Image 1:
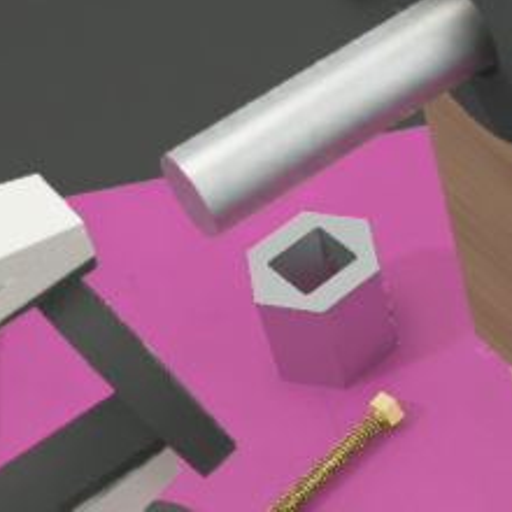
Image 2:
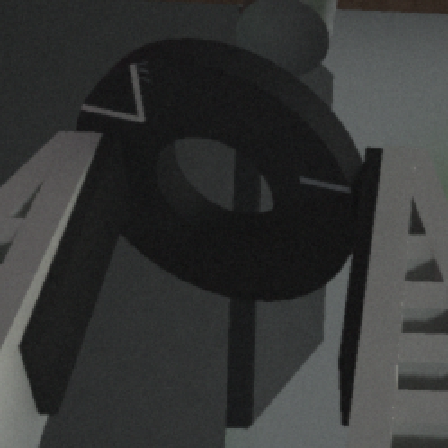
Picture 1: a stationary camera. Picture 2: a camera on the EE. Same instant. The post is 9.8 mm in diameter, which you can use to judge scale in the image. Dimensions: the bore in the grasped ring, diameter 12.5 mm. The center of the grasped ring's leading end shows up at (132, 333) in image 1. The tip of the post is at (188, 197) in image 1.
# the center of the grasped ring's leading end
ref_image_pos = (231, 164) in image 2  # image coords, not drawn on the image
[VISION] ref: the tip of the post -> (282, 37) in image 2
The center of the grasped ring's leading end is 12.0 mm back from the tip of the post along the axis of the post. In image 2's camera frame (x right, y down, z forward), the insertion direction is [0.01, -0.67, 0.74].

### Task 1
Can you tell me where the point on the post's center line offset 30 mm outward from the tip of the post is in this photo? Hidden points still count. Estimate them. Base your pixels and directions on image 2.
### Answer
(238, 225)

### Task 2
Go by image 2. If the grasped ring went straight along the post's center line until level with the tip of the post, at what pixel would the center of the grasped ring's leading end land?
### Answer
(249, 96)

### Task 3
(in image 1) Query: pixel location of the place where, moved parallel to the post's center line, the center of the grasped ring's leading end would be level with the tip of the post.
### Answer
(238, 265)

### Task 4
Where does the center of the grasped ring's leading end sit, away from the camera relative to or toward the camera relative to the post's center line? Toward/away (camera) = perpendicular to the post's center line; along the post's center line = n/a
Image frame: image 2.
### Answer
away

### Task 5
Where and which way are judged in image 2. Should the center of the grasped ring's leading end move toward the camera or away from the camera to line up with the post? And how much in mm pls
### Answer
toward, 9 mm

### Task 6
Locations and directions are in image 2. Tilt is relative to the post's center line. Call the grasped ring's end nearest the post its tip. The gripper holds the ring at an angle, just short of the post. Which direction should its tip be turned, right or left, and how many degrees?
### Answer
Left, 14.7 degrees

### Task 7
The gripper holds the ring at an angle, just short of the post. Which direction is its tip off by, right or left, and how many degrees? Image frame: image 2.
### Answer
Right, 14.7 degrees
